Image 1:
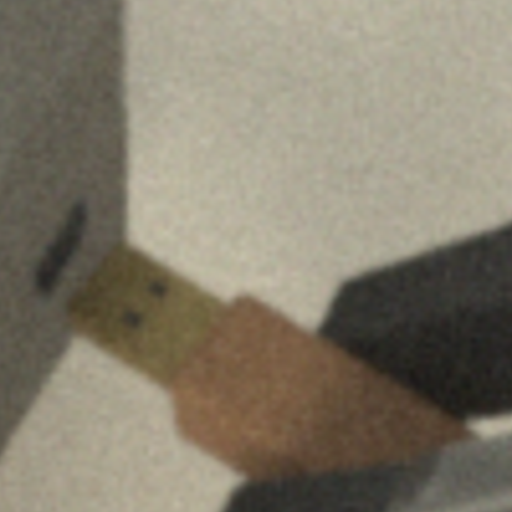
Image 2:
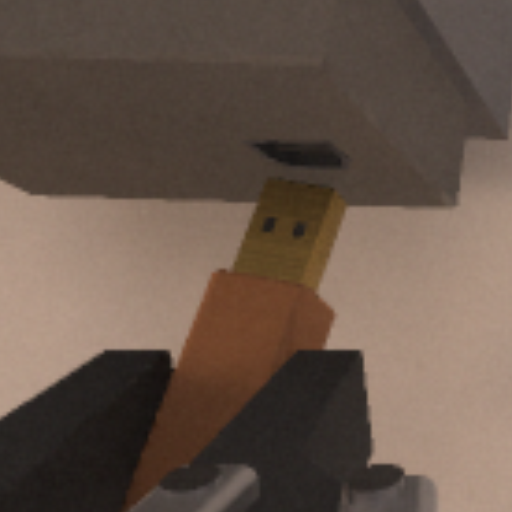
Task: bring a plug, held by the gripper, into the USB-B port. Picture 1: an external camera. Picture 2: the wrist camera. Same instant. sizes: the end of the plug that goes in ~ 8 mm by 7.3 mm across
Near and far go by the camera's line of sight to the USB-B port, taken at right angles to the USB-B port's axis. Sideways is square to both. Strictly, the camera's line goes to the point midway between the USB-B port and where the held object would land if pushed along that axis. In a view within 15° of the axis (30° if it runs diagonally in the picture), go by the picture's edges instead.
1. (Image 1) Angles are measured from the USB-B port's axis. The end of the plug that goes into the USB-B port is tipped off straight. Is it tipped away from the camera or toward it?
away
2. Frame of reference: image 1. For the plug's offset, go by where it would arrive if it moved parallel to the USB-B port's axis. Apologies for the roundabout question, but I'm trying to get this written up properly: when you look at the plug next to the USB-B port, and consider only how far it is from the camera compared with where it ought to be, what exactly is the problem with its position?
It's too far from the camera
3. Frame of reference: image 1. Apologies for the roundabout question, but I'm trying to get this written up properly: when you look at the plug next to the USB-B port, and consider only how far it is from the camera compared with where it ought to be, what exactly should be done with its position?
Move it closer to the camera
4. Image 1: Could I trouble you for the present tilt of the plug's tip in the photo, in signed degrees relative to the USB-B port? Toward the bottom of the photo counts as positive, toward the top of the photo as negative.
-5°
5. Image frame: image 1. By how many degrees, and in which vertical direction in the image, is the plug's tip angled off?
5° up
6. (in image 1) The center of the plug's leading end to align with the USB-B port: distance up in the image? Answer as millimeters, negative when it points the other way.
1.7
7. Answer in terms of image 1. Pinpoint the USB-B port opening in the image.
(61, 252)
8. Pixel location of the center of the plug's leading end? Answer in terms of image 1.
(95, 291)
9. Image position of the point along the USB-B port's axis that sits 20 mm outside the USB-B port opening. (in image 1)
(270, 354)
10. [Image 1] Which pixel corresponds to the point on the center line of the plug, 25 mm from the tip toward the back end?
(334, 440)
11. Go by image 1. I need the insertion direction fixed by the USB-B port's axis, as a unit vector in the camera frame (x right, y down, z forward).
[-0.88, -0.42, 0.23]
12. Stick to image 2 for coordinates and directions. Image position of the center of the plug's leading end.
(312, 194)
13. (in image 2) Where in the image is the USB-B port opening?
(302, 155)
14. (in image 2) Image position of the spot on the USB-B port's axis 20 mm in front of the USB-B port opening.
(274, 327)
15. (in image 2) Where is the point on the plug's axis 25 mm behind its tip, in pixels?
(236, 401)
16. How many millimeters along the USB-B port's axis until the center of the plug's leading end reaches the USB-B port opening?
3.3 mm
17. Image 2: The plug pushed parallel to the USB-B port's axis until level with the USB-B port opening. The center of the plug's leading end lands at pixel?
(316, 167)
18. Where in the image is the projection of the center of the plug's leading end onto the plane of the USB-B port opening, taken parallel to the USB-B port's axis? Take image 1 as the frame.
(62, 275)
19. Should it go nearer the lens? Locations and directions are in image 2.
Yes
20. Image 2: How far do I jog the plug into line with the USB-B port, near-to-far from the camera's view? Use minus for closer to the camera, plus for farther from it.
-4.0 mm
